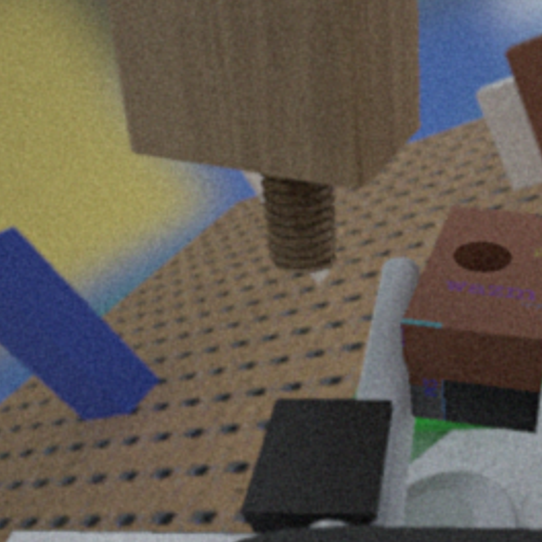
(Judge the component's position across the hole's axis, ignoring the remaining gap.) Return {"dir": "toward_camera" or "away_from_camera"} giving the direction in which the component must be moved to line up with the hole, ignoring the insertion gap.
{"dir": "away_from_camera"}
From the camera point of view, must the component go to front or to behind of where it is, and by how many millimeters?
To behind, 12.4 mm
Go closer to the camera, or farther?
Farther.
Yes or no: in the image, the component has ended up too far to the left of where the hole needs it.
Yes
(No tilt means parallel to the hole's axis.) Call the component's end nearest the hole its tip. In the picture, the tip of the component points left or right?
left
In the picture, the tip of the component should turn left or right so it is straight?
right
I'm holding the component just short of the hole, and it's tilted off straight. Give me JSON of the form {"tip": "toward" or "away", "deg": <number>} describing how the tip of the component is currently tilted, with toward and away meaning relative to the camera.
{"tip": "toward", "deg": 3}
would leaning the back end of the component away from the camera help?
no
